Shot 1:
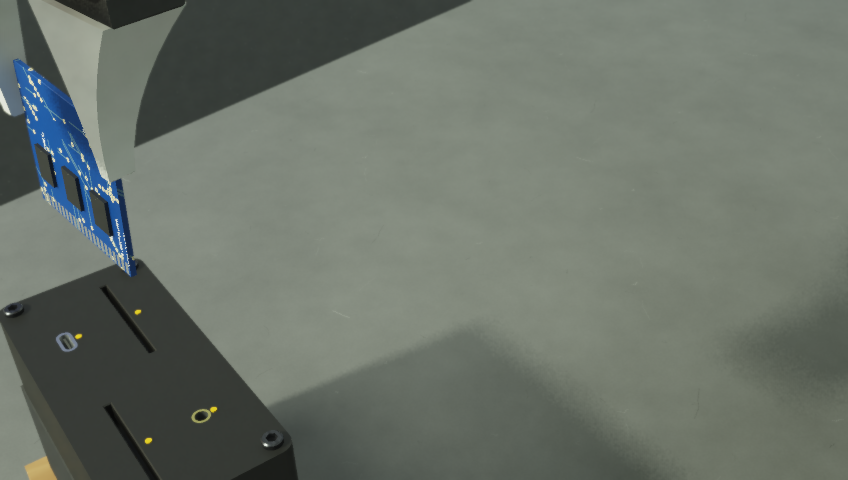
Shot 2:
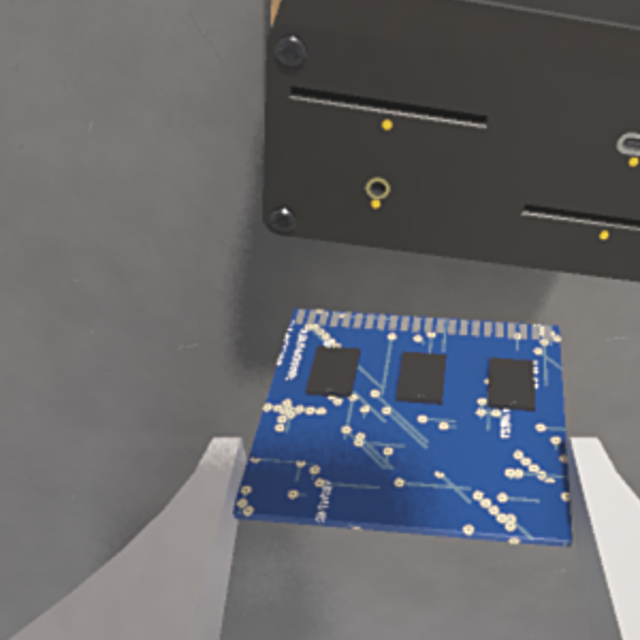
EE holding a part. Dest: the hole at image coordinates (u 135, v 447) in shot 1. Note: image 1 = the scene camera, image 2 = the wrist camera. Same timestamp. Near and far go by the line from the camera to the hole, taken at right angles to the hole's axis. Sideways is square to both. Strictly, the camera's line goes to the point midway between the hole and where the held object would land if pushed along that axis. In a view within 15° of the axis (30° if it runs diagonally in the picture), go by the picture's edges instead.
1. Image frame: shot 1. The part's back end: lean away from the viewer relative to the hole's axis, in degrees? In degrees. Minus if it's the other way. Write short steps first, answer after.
Leading end at (88, 235)
30 mm back along its center line: (69, 137)
If it were straight, that would be at (59, 134)
The difference has a component of 4.4 px toward the viewer
At about 1.79 px/mm, that's 4.4 / 1.79 = 2.5 mm
Its back end leans asin(2.5 / 30) = 5° that way, so its leading end points away from the viewer
Answer: -5

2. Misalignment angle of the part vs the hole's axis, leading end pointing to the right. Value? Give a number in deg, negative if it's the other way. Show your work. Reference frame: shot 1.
Leading end at (88, 235)
30 mm back along its center line: (69, 137)
If it were straight, that would be at (59, 134)
The difference has a component of 8.3 px to the right
At about 4.26 px/mm, that's 8.3 / 4.26 = 1.9 mm
Its back end leans asin(1.9 / 30) = 4° that way, so its leading end points to the left
Answer: -4

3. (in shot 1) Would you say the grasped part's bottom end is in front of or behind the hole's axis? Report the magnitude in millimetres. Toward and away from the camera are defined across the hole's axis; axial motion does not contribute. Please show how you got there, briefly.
Shot 1: leading end at (88, 235), hole at (135, 447)
Shot 2: leading end at (425, 319), hole at (389, 107)
Let g be the gap along the axis, d the offset away from shot 1's camera, and s the offset to the right in shot 1
s ≈ 3.6 mm
In shot 1 it looks 56.9 mm out along the axis: 0.73 g + 0.69 d - 0.01 s = 56.9
In shot 2 it looks 7.4 mm across the axis (right is positive): 0.95 d - 0.3 s = 7.4
Solving: g = 69.6 mm, d = 8.9 mm
Answer: Behind, 8.9 mm

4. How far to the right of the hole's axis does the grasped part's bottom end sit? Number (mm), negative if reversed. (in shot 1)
3.6

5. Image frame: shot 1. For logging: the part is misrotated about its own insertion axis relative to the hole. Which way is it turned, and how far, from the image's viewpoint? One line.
counterclockwise 9 degrees

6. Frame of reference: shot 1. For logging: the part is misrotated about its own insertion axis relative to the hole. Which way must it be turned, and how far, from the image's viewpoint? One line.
clockwise 9 degrees
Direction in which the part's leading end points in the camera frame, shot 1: [-0.05, 0.79, 0.61]
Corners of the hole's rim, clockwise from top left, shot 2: (290, 87), (487, 117), (484, 126), (290, 96)
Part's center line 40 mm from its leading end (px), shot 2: (401, 515)
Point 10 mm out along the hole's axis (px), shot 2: (389, 126)
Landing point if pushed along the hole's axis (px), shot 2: (419, 133)
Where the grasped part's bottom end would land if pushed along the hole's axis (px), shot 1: (141, 424)

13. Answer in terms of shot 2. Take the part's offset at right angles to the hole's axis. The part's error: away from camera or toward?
Away from the camera.

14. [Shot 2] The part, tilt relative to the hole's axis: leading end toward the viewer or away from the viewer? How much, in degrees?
Toward, 2 degrees

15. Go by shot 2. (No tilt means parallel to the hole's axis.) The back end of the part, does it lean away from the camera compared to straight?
Yes
